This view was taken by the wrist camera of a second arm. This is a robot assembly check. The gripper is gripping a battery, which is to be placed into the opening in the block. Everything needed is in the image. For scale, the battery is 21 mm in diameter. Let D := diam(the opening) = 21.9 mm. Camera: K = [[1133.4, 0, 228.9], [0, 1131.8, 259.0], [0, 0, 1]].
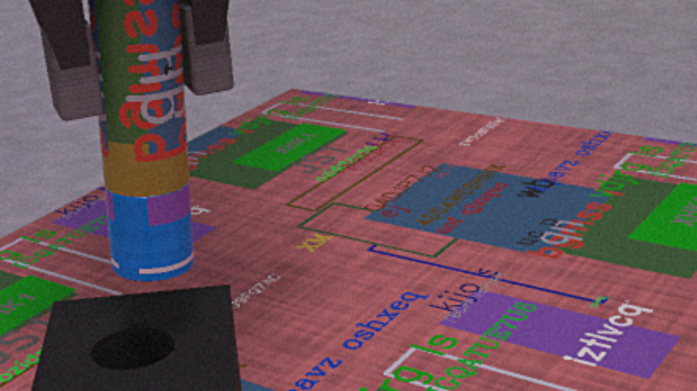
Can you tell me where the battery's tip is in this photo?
(153, 264)
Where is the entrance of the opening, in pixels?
(132, 345)
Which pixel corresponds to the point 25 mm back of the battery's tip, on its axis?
(146, 172)
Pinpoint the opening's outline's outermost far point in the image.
(129, 325)
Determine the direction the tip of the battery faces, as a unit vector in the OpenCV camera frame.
[0.04, 0.91, 0.42]
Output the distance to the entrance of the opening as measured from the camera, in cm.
29.7 cm
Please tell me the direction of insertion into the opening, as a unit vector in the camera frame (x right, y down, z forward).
[0.10, 0.89, 0.44]
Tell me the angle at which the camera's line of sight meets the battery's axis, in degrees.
65
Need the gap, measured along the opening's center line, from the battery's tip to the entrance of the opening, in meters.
0.0210
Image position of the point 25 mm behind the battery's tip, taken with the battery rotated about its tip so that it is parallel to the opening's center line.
(139, 173)
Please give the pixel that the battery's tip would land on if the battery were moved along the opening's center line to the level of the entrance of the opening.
(163, 335)
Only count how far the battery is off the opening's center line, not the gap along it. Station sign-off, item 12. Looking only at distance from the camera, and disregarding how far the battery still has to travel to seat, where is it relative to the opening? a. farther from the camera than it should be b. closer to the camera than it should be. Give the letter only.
a
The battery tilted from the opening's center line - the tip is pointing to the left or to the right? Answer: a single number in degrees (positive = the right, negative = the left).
-4
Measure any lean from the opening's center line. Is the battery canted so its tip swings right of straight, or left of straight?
Left
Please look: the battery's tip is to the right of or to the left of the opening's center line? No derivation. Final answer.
right
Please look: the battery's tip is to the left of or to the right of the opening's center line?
right
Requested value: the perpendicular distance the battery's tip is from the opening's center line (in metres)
0.0088
